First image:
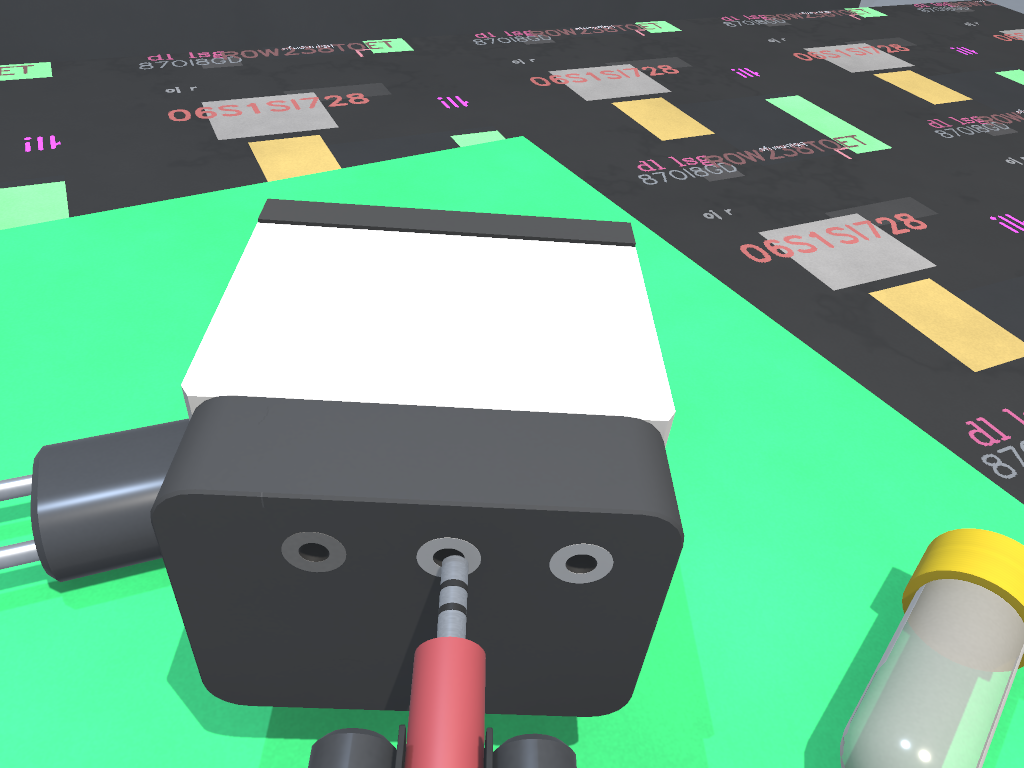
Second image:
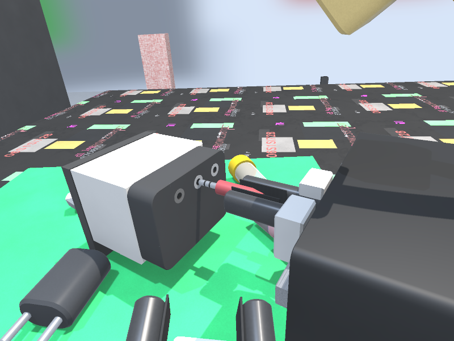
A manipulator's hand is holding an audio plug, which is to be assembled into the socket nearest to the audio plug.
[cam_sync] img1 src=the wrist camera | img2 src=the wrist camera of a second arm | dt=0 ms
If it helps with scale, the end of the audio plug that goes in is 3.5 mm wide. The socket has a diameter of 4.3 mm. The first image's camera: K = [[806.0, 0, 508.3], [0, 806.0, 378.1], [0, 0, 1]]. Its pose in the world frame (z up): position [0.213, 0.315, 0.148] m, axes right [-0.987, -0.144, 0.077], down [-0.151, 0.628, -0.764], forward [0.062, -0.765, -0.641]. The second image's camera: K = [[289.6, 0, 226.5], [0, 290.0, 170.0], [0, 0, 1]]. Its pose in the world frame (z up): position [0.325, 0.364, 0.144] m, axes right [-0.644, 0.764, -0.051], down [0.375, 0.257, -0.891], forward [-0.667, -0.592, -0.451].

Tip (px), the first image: [455, 560]
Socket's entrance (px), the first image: [448, 558]
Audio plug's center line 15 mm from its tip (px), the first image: [449, 664]
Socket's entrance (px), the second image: [198, 181]
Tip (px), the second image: [199, 181]
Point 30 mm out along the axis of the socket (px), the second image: [242, 193]
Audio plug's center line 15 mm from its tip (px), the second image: [220, 187]
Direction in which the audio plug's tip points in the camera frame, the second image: [-0.85, -0.20, 0.49]
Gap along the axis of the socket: 0.2 mm
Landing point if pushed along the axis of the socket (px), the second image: [199, 181]
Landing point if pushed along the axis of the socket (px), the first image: [455, 559]
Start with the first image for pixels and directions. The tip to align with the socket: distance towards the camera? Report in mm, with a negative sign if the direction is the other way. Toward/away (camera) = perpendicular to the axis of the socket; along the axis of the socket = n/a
0.3
